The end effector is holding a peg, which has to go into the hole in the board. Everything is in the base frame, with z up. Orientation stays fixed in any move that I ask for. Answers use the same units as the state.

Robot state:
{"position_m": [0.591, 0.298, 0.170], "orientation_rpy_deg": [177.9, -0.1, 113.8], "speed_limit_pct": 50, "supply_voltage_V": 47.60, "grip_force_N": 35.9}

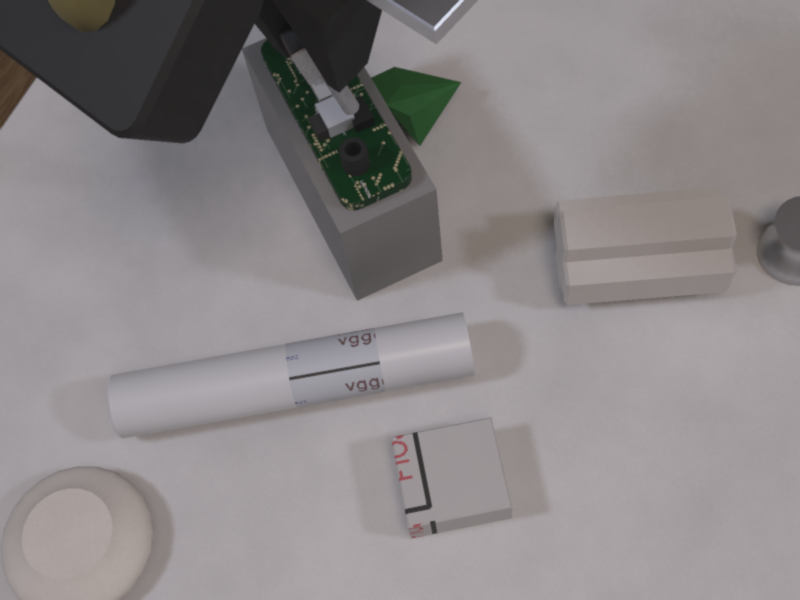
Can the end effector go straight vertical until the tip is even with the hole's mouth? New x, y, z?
[0.591, 0.298, 0.146]

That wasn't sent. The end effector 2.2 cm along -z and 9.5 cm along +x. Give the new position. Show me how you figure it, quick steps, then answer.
Now at [0.591, 0.298, 0.170]
Move by [0.095, 0.000, -0.022]
x: 0.591 + 0.095 = 0.686
y: 0.298 + 0.000 = 0.298
z: 0.170 - 0.022 = 0.148
So: [0.686, 0.298, 0.148]
